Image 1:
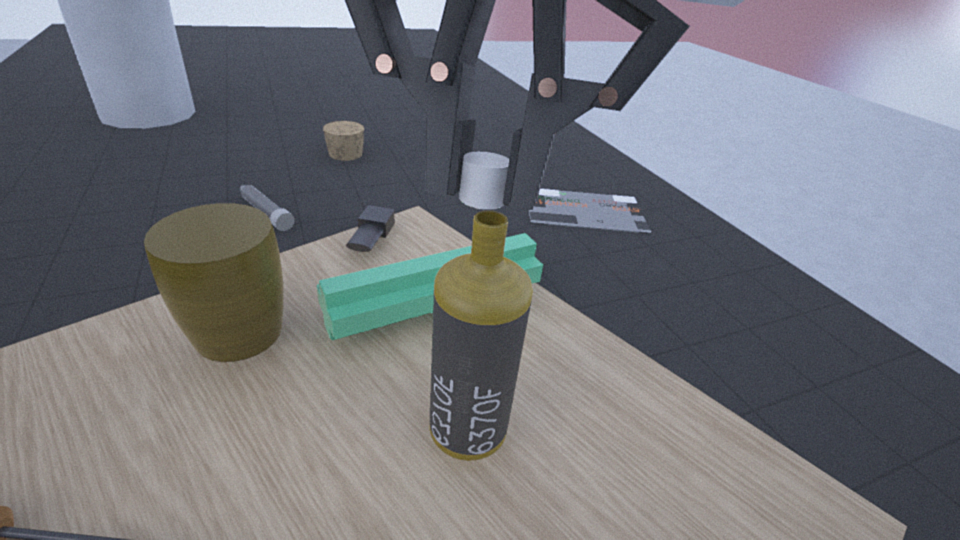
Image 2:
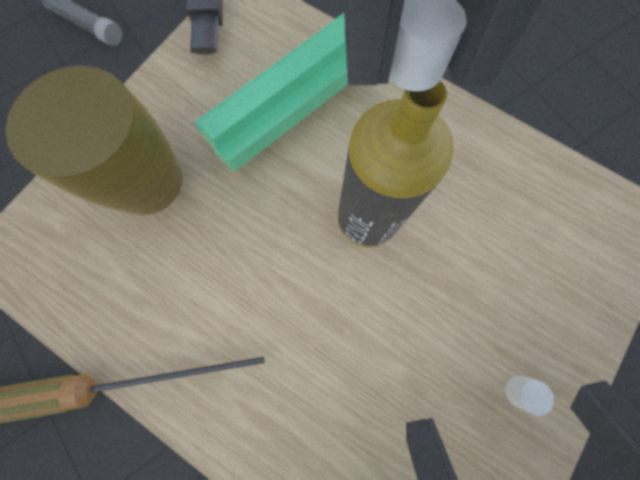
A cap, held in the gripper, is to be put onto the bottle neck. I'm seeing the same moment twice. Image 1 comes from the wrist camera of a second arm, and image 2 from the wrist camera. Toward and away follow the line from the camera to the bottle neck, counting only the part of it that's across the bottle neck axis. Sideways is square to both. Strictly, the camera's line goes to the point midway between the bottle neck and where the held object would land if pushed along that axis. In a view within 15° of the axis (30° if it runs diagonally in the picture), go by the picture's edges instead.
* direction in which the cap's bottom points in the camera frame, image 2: [-0.02, 0.33, 0.94]
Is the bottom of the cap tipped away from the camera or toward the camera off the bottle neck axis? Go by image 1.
toward
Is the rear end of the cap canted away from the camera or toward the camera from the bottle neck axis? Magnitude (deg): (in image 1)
5° away
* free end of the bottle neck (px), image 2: (426, 92)
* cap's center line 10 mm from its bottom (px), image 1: (486, 168)
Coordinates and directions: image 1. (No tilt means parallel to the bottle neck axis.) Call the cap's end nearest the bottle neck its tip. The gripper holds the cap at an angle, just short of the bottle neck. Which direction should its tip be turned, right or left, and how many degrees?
Right, 2 degrees
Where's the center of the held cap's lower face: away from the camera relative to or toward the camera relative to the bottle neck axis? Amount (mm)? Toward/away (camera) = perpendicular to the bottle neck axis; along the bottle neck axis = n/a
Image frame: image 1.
5 mm away
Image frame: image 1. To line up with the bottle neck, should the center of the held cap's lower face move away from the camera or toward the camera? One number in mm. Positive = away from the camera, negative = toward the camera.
-5
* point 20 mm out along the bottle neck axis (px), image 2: (460, 18)
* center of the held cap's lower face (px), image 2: (412, 67)
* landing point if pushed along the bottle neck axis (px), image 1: (481, 209)
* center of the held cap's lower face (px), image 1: (482, 200)
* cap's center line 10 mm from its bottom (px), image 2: (426, 27)
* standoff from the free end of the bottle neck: 3 mm
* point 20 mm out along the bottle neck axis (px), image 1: (498, 154)
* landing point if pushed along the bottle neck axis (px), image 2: (408, 77)
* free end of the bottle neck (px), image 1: (491, 218)
